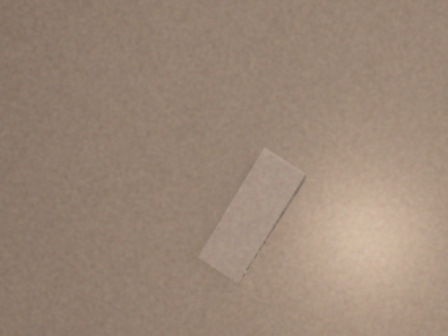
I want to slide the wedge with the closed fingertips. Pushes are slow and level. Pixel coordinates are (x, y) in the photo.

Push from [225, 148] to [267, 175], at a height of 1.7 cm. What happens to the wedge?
It slides, and turns clockwise by about 15° (seen from above).
